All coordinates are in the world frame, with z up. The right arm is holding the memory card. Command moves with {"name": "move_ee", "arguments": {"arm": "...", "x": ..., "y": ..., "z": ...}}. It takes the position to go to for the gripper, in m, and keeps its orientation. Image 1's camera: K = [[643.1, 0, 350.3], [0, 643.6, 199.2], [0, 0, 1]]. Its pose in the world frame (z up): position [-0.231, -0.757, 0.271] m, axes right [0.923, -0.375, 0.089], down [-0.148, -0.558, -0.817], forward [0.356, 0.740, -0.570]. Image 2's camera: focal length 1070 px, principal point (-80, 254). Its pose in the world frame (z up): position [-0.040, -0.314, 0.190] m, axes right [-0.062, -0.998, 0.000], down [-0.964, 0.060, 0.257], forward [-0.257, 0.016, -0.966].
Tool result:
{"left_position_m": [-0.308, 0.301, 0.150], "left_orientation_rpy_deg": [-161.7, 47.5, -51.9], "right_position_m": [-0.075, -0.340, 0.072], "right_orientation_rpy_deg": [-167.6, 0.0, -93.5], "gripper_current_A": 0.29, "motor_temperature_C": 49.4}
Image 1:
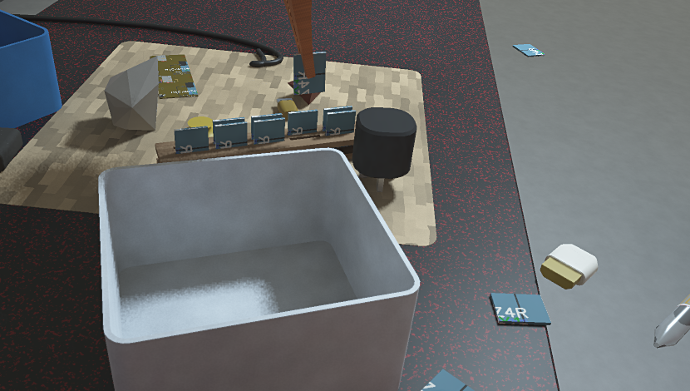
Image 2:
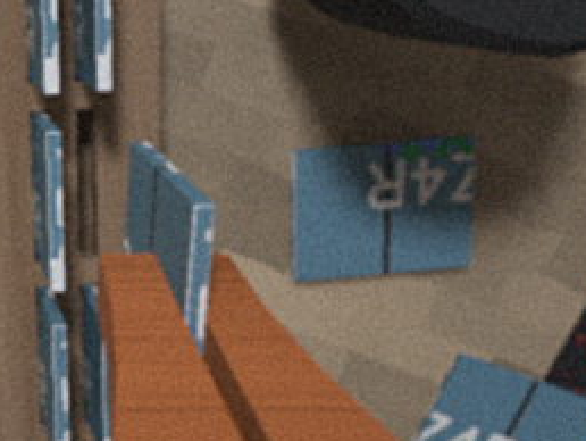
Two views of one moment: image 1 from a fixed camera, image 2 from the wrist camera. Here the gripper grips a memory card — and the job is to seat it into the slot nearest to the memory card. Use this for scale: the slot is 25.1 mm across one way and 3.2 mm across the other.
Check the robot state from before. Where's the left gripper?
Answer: [-0.308, 0.301, 0.150]
